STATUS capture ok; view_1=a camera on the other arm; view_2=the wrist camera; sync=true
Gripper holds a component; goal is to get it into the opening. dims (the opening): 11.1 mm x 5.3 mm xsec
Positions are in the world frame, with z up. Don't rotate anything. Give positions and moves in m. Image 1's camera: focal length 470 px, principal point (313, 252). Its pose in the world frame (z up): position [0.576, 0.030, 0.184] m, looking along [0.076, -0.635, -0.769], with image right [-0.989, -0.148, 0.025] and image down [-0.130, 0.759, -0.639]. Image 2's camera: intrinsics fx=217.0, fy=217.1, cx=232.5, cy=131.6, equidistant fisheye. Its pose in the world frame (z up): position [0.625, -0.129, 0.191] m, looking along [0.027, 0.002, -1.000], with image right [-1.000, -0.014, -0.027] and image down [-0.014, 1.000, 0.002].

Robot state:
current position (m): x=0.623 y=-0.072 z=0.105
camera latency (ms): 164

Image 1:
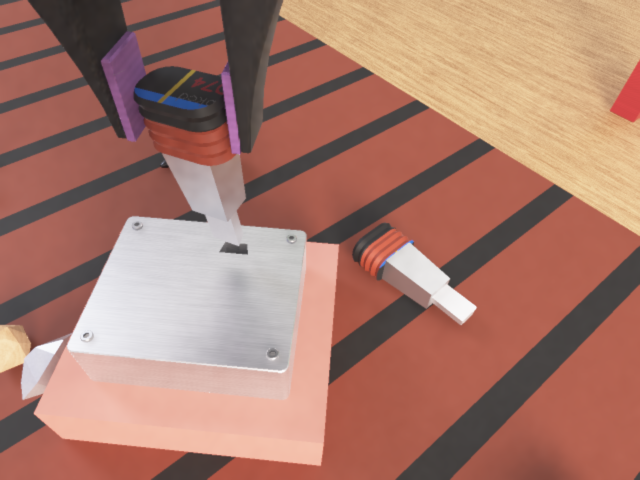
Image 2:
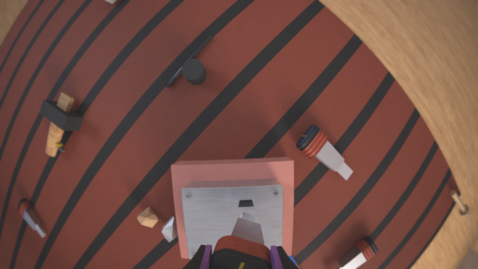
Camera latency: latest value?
164 ms
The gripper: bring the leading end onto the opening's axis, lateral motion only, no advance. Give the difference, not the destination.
x=0.001 y=-0.005 z=0.000
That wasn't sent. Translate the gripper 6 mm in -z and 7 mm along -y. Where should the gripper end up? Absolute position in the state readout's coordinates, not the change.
x=0.623 y=-0.079 z=0.099
